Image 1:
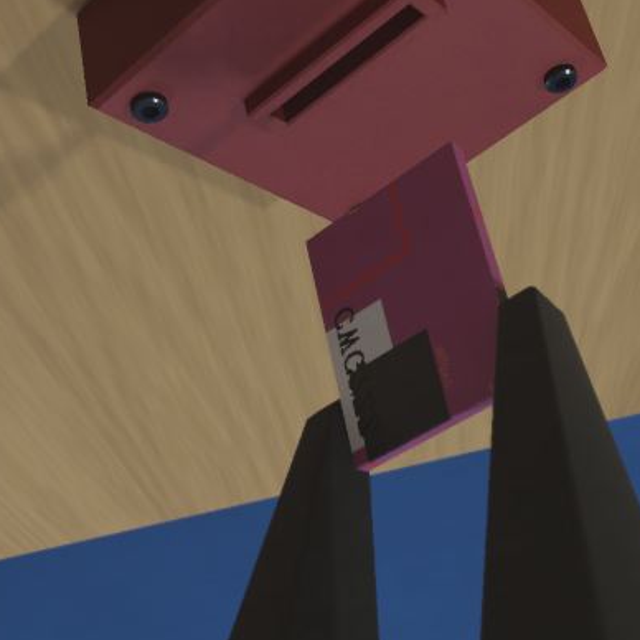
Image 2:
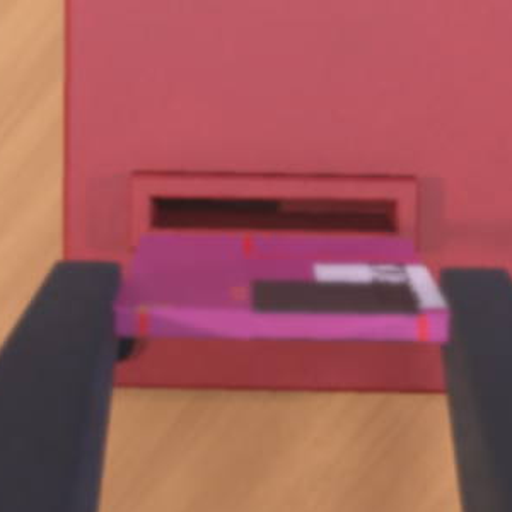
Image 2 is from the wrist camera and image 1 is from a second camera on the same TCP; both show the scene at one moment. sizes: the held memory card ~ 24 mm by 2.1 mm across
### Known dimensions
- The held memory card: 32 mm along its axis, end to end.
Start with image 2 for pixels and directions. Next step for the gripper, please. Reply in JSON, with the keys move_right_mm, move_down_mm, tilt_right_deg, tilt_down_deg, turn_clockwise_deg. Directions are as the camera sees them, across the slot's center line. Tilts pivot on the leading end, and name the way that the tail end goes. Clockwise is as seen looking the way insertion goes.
{"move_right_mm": 0.0, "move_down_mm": 0.3, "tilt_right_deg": 0, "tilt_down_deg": 0, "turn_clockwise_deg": 0}
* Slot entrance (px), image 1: (345, 68)
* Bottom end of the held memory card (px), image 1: (380, 195)
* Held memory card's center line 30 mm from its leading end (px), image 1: (437, 412)
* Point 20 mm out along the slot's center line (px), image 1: (377, 190)
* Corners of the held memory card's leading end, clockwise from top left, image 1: (305, 240), (450, 139), (460, 146), (316, 245)
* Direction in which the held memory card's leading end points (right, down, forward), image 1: [-0.23, -0.87, 0.44]
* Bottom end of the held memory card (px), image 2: (275, 247)
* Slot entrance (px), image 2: (273, 215)
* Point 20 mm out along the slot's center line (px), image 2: (275, 250)
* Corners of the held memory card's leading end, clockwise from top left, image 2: (142, 234), (409, 238), (408, 261), (141, 257)
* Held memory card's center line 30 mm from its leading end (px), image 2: (280, 319)
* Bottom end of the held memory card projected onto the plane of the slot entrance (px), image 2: (273, 212)
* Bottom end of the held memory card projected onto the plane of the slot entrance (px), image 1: (346, 69)

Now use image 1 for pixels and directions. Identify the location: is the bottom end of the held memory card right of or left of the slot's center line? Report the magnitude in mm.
Right, 0.2 mm
